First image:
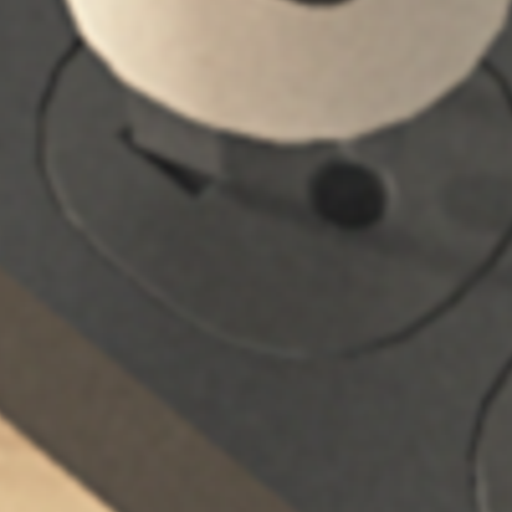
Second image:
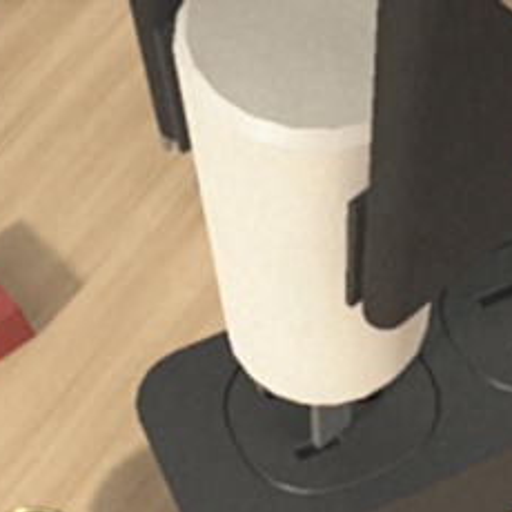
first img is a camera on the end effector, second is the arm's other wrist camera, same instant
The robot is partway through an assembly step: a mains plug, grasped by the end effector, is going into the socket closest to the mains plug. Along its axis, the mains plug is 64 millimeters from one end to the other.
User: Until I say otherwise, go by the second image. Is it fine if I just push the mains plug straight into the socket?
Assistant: Not yet. Swing the mains plug's top 4 degrees to the left and 6 degrees further from the camera, pivoting on its bottom. Turn it 18 degrees clockwise, as seen from its top. Then push it straight in.
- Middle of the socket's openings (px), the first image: (287, 143)
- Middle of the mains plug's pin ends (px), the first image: (290, 105)
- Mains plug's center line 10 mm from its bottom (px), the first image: (289, 24)
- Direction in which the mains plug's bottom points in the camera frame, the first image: [0.00, 0.32, 0.95]
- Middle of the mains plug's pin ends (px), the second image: (328, 386)
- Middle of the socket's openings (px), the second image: (331, 401)
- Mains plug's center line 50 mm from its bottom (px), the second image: (325, 141)
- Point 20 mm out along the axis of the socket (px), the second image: (320, 318)
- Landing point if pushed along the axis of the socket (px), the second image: (330, 401)
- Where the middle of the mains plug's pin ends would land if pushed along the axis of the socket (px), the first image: (287, 140)
